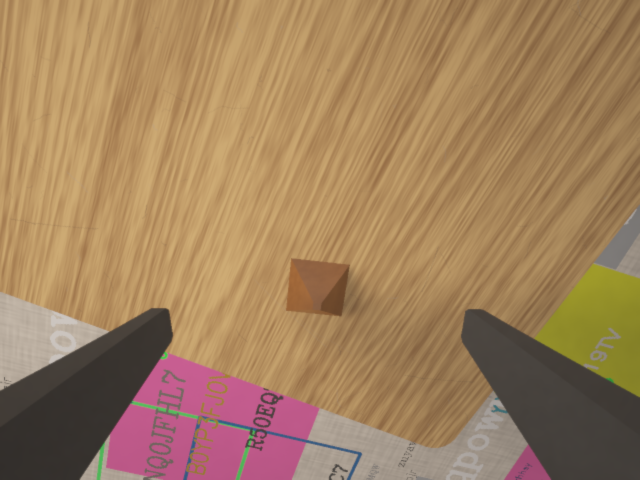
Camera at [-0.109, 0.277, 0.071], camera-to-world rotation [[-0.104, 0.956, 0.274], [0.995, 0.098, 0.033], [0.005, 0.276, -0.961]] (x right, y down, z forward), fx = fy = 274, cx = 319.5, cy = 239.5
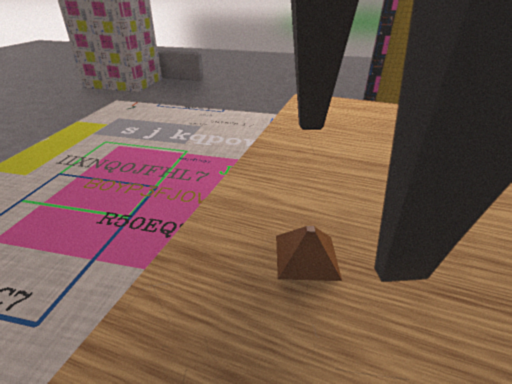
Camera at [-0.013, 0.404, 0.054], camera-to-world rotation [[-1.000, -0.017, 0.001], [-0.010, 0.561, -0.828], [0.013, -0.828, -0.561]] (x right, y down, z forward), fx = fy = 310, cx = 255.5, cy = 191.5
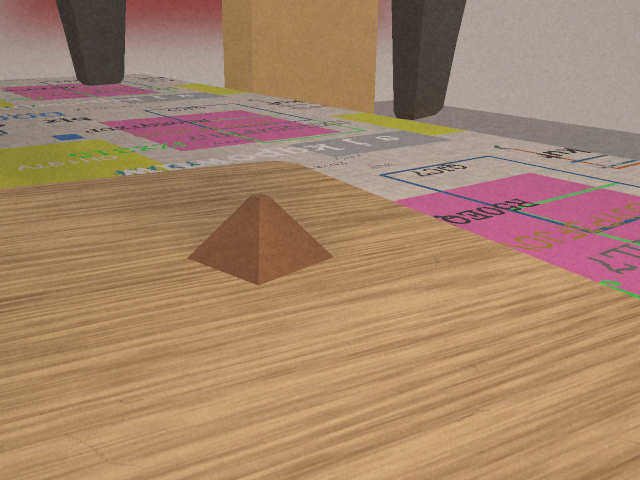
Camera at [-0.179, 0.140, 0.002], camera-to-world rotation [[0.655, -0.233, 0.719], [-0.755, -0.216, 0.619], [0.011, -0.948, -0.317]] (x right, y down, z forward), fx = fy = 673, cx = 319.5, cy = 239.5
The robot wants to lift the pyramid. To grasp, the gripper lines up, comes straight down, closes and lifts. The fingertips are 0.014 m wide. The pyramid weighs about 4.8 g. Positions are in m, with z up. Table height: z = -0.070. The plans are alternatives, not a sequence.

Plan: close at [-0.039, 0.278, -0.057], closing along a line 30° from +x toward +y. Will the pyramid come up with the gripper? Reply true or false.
false

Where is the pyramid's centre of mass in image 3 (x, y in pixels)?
[260, 240]

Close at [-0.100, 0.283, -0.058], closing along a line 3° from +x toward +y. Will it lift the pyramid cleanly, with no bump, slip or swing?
No.
